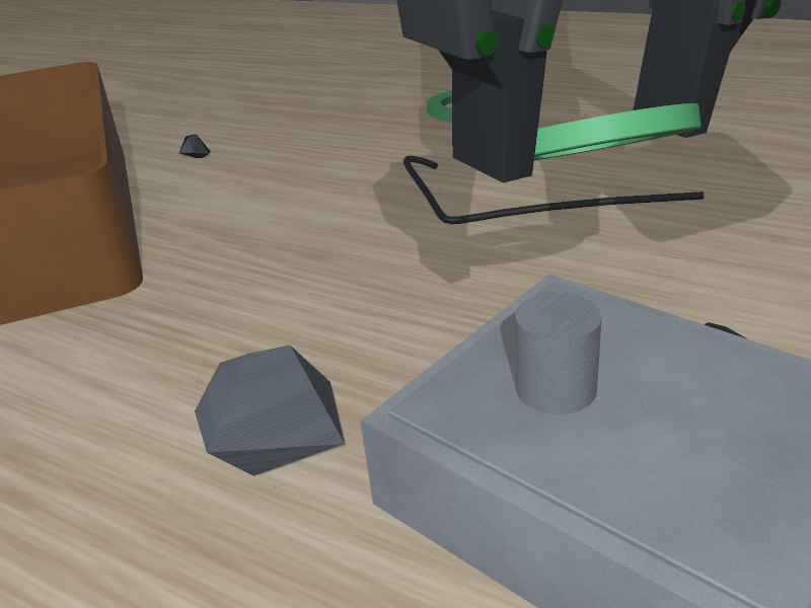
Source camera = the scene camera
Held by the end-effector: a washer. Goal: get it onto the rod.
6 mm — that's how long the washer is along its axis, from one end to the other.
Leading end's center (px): (588, 148)
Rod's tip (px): (558, 314)
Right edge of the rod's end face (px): (601, 316)
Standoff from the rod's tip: 48.0 mm
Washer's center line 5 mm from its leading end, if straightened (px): (589, 129)
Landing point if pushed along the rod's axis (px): (580, 305)
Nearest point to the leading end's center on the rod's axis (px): (562, 156)
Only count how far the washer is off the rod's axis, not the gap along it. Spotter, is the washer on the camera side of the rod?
No
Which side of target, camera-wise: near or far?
Far.
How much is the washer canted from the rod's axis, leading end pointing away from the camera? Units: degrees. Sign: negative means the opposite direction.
-24
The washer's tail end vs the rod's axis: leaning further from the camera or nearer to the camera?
Further
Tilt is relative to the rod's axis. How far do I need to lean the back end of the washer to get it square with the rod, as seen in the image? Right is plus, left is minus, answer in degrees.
10°
